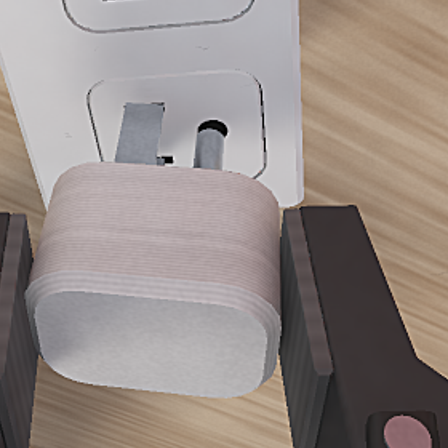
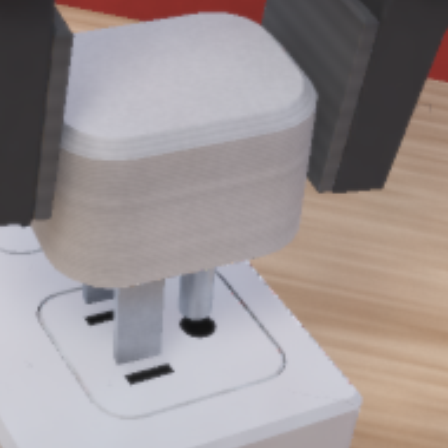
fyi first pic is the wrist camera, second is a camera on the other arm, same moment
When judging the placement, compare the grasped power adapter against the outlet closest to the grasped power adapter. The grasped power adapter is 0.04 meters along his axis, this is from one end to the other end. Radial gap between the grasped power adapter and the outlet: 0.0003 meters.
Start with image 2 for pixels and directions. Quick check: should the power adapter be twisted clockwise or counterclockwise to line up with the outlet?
counterclockwise
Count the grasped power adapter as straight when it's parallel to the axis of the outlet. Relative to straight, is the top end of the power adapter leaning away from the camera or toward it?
It leans 2.3 degrees toward the camera.
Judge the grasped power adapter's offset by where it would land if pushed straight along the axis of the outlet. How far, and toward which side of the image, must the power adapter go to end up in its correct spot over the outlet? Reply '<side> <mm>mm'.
right 1.1mm
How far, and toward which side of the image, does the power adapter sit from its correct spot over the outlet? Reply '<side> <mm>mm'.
left 1.1mm
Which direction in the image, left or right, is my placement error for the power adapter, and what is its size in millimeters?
Left, 1.1 mm
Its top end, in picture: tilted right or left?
left
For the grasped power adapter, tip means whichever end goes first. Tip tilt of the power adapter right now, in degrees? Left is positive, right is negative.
-3.6°
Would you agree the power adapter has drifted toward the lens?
No
